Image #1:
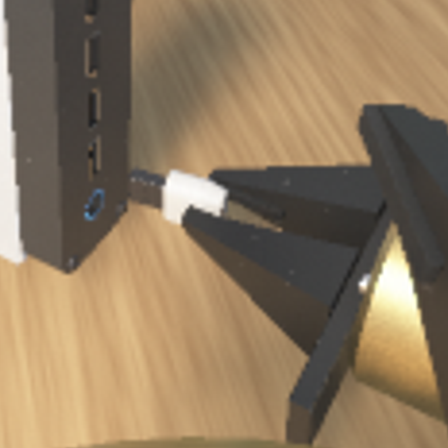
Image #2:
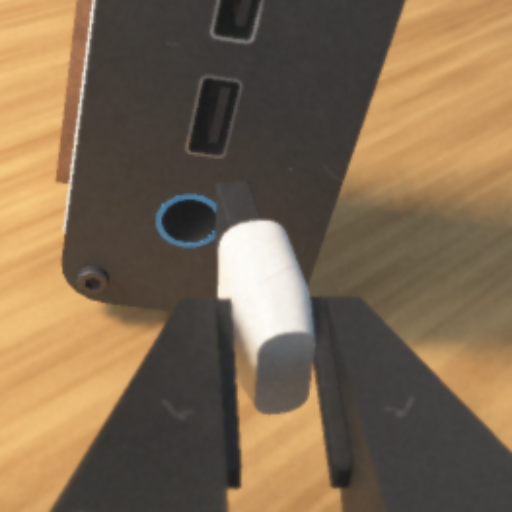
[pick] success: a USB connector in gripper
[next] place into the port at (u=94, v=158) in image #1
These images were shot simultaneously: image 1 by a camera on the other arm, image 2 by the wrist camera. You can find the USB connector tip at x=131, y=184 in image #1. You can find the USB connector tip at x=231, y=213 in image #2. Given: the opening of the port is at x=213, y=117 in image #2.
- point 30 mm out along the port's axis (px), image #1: x=179, y=194
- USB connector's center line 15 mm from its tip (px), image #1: x=177, y=197
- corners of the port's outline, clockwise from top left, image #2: x=203, y=76, x=240, y=82, x=222, y=156, x=187, y=151
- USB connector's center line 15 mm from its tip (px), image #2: x=255, y=288
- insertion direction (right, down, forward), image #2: [-0.01, -0.63, 0.78]
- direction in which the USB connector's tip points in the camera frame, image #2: [-0.19, -0.65, 0.74]
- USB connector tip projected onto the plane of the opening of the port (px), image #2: x=227, y=165
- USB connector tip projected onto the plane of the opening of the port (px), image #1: x=100, y=171
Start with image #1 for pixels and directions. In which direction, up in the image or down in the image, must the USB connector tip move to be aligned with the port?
up
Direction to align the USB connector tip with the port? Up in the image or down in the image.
up
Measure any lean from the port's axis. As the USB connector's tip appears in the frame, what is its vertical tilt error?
Tip tilted down
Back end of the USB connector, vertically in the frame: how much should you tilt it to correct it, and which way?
7.0°, down
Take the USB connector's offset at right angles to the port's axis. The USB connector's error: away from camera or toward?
Away from the camera.
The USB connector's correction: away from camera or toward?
Toward the camera.
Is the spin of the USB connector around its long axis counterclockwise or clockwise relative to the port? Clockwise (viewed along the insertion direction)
counterclockwise
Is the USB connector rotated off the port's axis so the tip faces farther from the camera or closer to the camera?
closer
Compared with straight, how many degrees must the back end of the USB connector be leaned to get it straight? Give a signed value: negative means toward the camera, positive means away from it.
-7.4°
